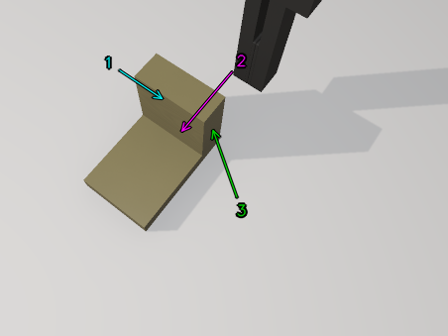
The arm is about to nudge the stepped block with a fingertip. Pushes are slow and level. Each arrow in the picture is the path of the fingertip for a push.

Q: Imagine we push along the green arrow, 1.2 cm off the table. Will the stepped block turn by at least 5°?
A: Yes
